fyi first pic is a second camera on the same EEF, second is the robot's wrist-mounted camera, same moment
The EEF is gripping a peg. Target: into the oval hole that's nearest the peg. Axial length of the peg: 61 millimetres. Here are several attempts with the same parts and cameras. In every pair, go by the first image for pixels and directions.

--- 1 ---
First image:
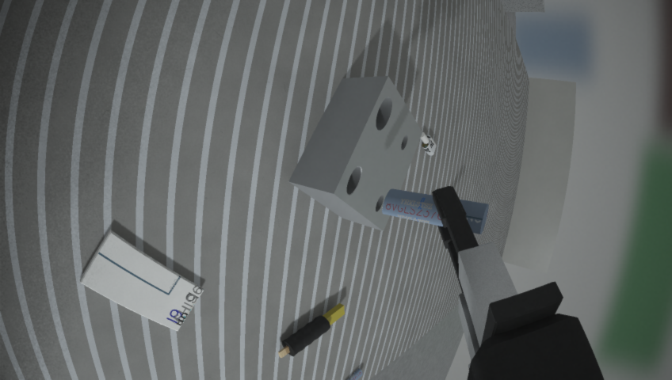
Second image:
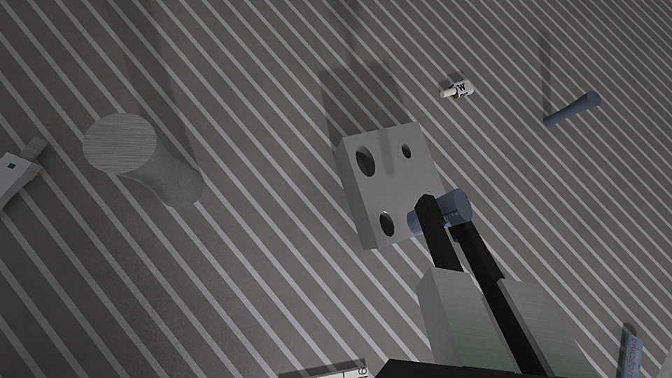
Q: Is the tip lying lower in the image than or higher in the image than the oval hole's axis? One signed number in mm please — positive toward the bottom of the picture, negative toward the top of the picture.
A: +8

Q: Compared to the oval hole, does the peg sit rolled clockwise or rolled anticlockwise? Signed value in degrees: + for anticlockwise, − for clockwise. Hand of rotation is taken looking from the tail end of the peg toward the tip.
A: -3
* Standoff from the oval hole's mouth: 23 mm

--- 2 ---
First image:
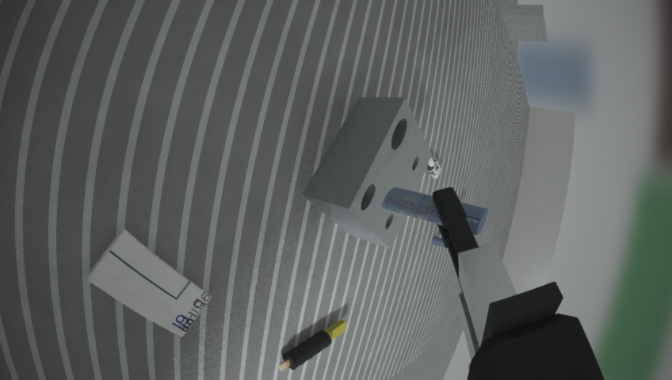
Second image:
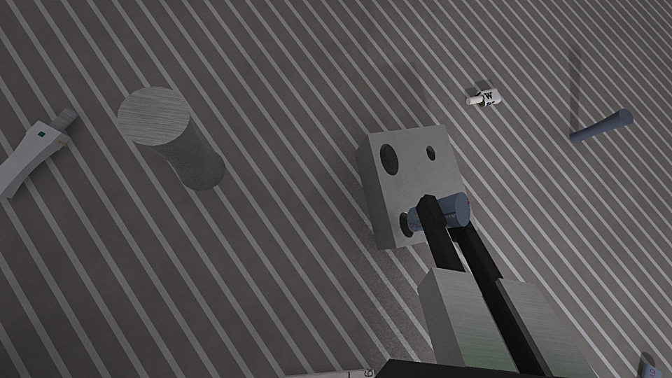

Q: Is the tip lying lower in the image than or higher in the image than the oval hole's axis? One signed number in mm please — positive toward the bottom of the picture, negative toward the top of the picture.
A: -3

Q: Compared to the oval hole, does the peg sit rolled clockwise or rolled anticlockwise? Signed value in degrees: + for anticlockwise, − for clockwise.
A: -14
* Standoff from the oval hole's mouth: 16 mm

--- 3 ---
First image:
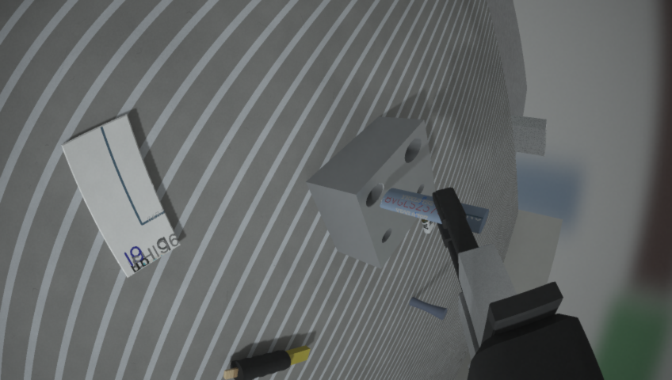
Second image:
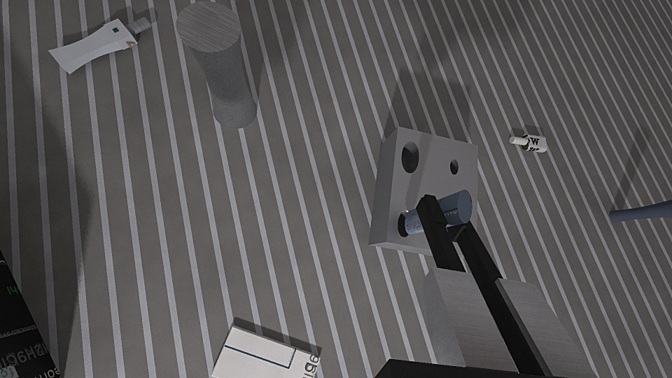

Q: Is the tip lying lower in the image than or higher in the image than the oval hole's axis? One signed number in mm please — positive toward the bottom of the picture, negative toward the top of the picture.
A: 0

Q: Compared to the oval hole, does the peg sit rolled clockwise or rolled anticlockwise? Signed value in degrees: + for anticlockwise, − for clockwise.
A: 0
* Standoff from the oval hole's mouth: 9 mm

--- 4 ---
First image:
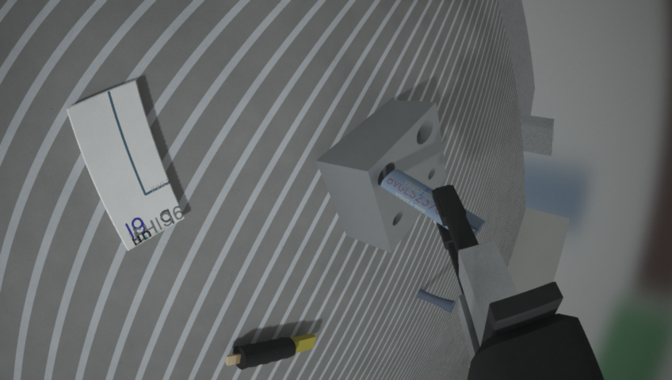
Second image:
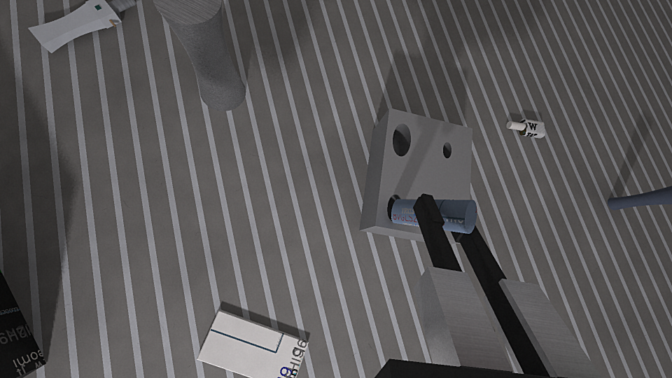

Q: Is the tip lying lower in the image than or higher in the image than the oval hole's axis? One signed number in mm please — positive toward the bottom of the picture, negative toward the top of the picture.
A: +2

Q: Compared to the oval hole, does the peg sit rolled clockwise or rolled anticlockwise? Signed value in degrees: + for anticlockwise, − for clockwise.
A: 0
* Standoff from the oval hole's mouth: 4 mm

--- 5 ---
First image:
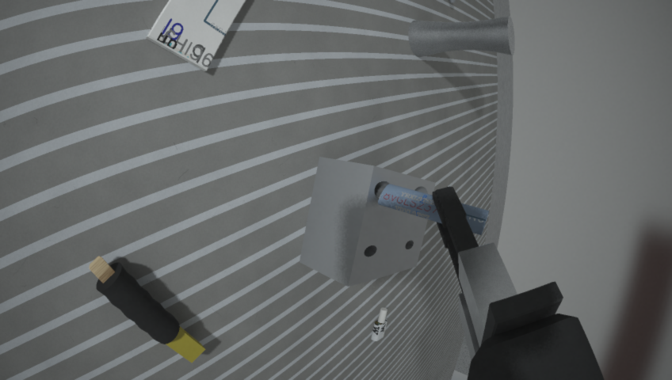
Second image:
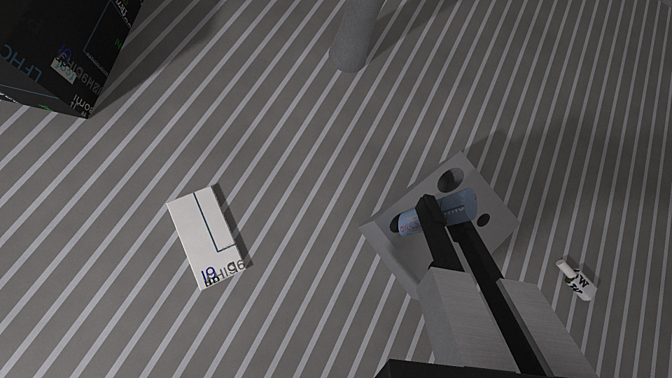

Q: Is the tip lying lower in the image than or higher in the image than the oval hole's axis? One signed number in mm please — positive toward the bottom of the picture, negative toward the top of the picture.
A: +2

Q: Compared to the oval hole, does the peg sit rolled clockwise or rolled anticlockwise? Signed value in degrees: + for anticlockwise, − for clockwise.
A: +43
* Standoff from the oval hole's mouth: 1 mm
